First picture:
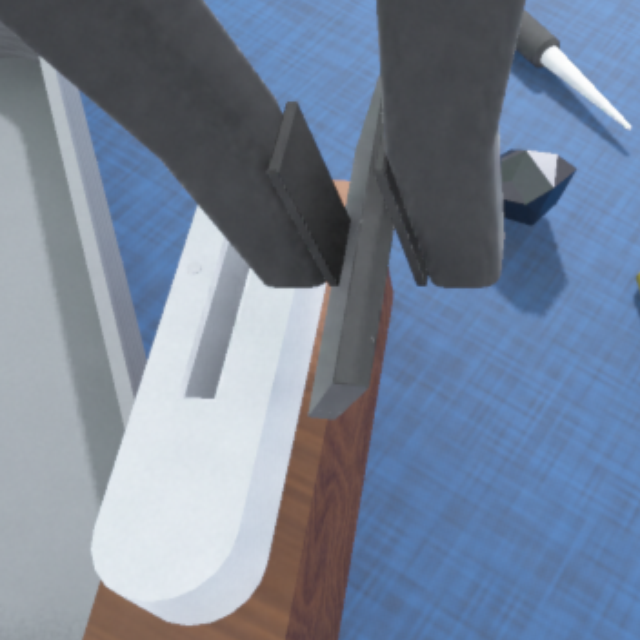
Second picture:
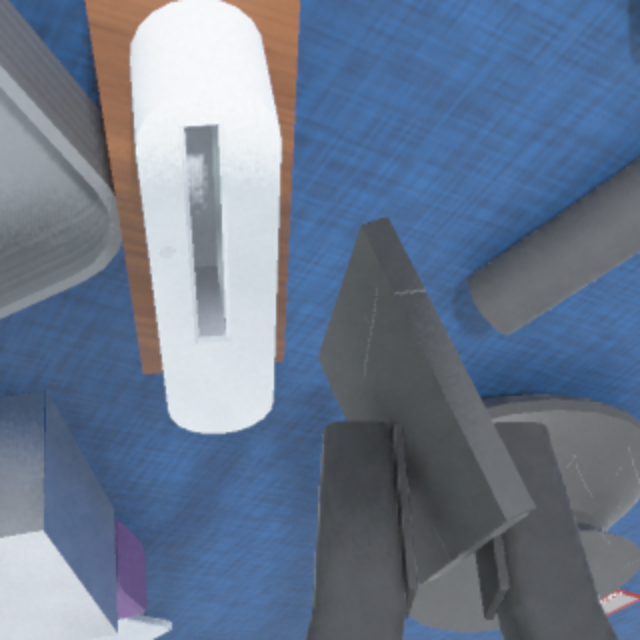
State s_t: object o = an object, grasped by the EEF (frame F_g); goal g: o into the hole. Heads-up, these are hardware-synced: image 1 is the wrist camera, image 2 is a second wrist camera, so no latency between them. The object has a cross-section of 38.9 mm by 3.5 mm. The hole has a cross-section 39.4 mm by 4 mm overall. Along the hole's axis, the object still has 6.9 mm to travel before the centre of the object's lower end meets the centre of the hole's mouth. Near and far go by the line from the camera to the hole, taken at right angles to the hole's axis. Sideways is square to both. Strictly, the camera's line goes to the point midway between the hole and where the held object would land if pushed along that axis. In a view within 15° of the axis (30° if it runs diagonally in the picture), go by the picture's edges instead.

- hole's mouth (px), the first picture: (233, 270)
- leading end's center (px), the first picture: (345, 278)
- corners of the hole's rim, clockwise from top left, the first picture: (250, 163), (276, 165), (213, 397), (182, 395)
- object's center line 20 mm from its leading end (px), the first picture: (362, 240)
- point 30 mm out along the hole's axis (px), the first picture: (171, 143)
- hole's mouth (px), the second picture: (208, 247)
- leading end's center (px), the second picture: (347, 295)
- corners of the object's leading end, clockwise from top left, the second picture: (360, 224), (387, 215), (338, 348), (317, 356)
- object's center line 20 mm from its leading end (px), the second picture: (411, 430)
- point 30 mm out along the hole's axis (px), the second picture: (231, 440)
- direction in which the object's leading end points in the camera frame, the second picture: [-0.38, -0.87, 0.32]
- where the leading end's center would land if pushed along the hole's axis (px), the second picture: (338, 257)
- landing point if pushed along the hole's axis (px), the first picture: (352, 301)

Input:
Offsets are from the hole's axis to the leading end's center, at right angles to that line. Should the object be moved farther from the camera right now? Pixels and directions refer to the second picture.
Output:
No

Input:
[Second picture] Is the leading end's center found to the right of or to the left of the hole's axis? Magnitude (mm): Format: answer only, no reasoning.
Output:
17.0 mm right

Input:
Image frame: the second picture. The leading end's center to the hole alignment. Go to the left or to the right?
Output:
left

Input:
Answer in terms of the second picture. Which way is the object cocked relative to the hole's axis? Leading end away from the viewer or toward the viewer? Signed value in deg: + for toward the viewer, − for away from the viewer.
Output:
17

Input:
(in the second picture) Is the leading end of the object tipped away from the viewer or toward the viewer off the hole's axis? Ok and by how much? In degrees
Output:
17° toward

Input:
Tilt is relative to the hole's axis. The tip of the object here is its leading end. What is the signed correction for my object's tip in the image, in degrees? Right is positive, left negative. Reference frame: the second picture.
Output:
13°

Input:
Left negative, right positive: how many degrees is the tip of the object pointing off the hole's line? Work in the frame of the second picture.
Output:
-13°
